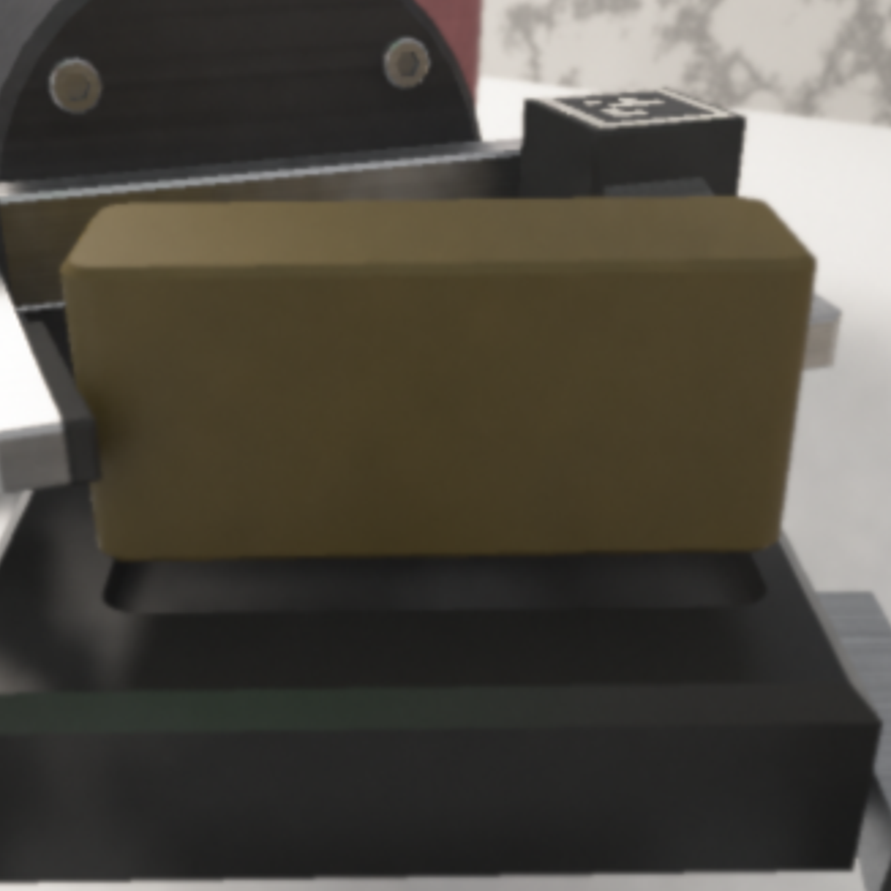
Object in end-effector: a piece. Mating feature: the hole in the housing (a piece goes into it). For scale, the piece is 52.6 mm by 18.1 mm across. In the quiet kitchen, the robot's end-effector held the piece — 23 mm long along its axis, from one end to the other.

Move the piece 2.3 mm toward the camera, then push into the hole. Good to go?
Not yet. That move goes the wrong way. Shift the piece 2.3 mm away from the camera. Then push it straight in.
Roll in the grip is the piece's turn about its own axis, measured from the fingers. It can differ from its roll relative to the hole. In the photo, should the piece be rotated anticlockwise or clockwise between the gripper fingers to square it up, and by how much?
It should be rotated 20° anticlockwise between the fingers.
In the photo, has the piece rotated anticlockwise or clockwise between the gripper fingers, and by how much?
It has rotated 20° clockwise between the fingers.
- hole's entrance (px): (433, 553)
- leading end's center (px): (437, 508)
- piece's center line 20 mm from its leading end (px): (437, 263)
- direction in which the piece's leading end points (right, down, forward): [0.01, 0.85, 0.52]
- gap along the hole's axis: 5.3 mm
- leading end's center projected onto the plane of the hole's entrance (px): (437, 566)
